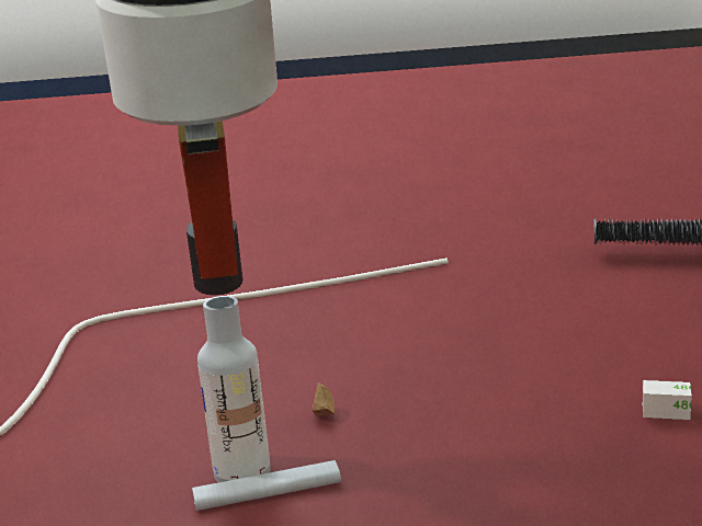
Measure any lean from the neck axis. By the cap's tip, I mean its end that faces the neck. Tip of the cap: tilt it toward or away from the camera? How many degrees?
Toward, 8.6°
